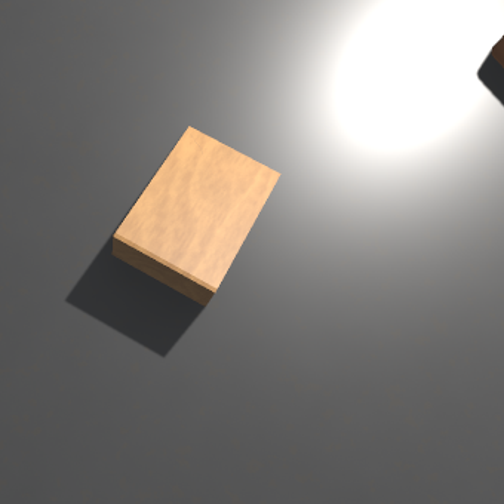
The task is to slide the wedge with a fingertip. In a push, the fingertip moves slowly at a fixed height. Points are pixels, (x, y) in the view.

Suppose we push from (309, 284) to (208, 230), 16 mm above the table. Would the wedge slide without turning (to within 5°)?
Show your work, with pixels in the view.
In the view, it goes mostly left.
The center of mass is at (189, 225). Projected to the push's height, it's at (190, 220).
The push's line passes through the center of mass.
Pushing left, through the center of mass, slides it with almost no turn.
Answer: Yes.
